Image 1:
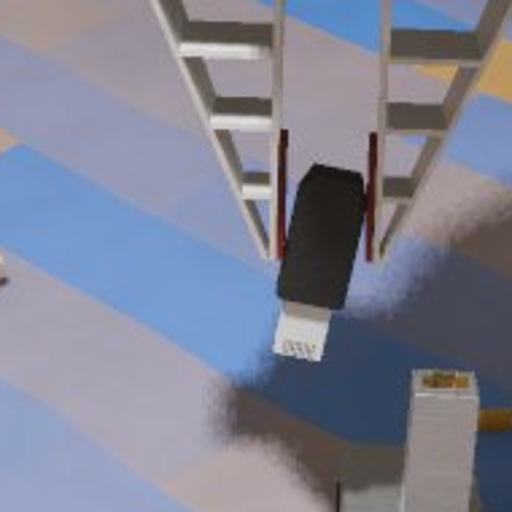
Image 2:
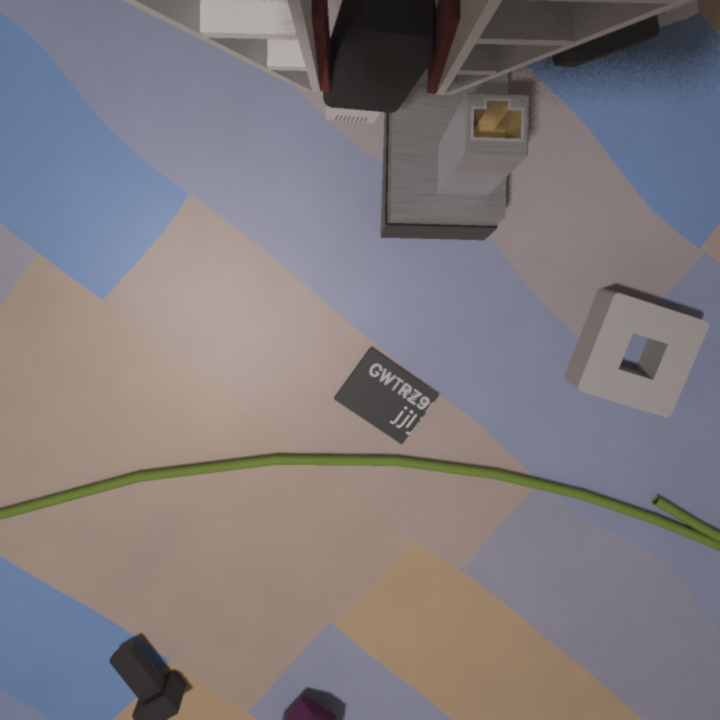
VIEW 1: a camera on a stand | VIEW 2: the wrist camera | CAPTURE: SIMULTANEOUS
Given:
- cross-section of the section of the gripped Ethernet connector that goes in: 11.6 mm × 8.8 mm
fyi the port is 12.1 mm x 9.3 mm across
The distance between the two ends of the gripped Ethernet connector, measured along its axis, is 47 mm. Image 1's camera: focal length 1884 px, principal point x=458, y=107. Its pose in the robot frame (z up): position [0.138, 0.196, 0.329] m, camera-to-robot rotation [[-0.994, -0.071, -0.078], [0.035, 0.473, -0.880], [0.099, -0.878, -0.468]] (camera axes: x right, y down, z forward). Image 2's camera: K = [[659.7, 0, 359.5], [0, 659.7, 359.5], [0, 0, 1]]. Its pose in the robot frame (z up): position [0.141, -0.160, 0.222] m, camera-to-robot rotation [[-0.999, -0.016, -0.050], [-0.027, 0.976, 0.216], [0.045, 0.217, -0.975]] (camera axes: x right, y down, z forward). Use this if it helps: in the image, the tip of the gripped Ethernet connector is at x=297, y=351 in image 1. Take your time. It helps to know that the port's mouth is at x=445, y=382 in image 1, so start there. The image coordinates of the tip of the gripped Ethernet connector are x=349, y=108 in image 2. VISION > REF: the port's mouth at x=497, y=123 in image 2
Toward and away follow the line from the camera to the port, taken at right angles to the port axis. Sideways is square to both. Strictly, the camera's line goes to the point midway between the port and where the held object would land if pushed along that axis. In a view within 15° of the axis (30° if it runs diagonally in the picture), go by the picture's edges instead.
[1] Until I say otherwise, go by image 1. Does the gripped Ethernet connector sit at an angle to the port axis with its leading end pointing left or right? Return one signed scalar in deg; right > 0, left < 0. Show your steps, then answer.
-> Leading end at x=297, y=351
30 mm back along its center line: x=322, y=240
If it were straight, that would be at x=305, y=237
The difference has a component of 17.4 px right
At about 4.14 px/mm, that's 17.4 / 4.14 = 4.2 mm
Its back end leans asin(4.2 / 30) = 8° that way, so its leading end points left
Answer: -8

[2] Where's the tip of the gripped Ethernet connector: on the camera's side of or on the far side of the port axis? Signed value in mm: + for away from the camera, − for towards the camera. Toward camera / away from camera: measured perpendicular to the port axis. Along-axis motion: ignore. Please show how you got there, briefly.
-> Image 1: leading end at x=297, y=351, port at x=445, y=382
Image 2: leading end at x=349, y=108, port at x=497, y=123
Let g be the gap along the axis, d the offset away from image 1's camera, and s the offset to the right in image 1
s ≈ -37.3 mm
In image 1 it looks 4.0 mm out along the axis: 0.91 g + 0.41 d + 0.02 s = 4.0
In image 2 it looks -17.3 mm out along the axis: 0.4 g + 0.77 d + 0.5 s = -17.3
Solving: g = 5.8 mm, d = -1.2 mm
Answer: -1.2

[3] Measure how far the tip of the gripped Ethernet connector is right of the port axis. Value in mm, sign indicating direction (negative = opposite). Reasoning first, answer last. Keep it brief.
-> Leading end at x=297, y=351, port at x=445, y=382
Gap along the axis ≈ 5.6 mm
Pushed straight in, it lands at x=295, y=372
Its miss has a component of 150.5 px left
Scale that way ≈ 4.04 px/mm
Offset = 150.5 / 4.04 = 37.3 mm
Answer: -37.3

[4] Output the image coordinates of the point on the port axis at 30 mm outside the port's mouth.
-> x=456, y=269

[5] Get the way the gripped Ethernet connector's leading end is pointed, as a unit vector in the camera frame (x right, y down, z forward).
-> [-0.23, 0.94, 0.27]

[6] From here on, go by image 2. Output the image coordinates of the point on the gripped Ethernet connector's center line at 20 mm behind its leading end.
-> x=366, y=74

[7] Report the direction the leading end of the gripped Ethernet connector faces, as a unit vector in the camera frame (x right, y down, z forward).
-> [-0.19, -0.02, 0.98]

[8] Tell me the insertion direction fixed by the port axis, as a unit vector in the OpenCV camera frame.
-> [-0.05, -0.01, 1.00]

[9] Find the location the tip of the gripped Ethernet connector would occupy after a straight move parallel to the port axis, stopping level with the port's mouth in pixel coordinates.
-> x=348, y=116
